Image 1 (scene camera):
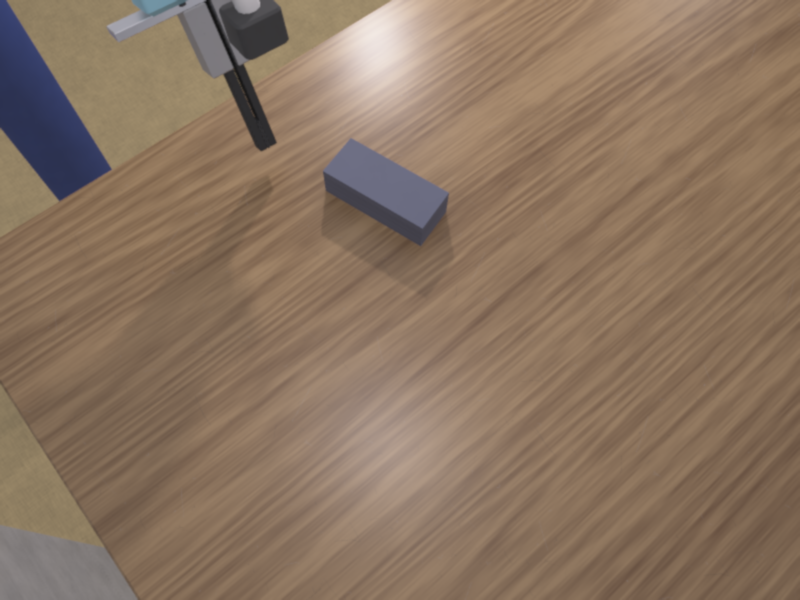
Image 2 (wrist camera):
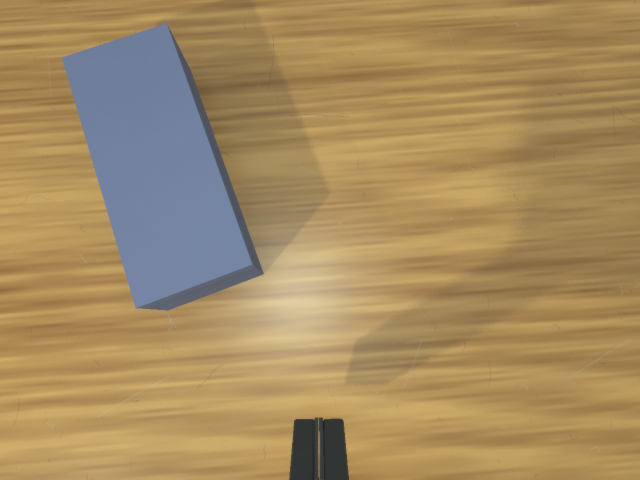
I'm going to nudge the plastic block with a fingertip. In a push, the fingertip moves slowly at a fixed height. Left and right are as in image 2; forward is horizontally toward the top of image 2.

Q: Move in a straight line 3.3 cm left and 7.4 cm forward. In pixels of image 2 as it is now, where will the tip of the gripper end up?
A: (221, 199)

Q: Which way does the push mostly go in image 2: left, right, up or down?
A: up

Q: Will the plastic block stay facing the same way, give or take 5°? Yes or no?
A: No

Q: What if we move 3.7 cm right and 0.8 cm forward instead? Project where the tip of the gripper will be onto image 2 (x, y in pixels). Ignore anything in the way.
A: (439, 405)

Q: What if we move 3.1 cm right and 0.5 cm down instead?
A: (416, 428)
